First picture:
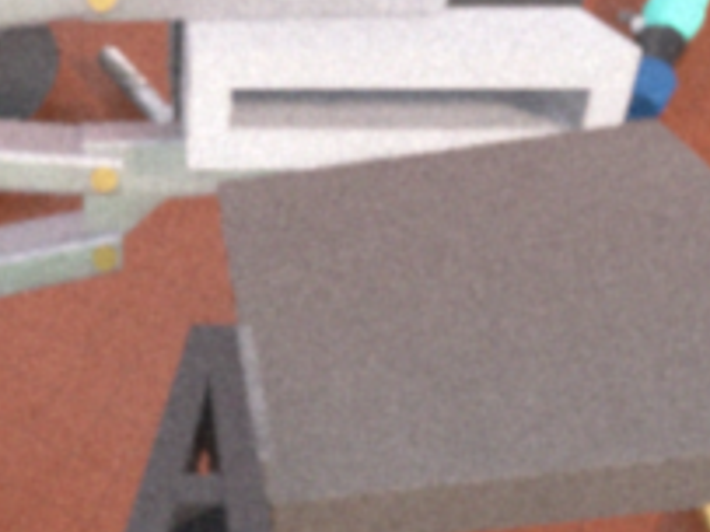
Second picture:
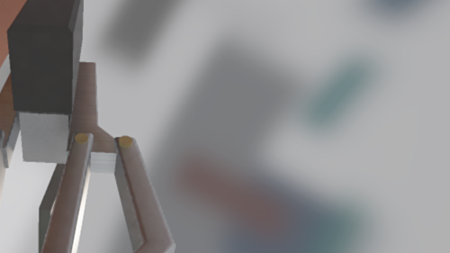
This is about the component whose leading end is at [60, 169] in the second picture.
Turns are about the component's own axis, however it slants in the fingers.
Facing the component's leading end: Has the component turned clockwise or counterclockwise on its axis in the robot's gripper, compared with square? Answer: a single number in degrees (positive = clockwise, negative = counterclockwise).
9
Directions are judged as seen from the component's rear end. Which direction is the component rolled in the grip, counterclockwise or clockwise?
Counterclockwise
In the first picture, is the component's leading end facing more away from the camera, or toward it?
Away
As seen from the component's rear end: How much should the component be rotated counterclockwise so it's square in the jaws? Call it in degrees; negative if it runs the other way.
-9
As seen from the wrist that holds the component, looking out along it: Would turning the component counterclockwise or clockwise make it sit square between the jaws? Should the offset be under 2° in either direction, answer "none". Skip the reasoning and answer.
Clockwise
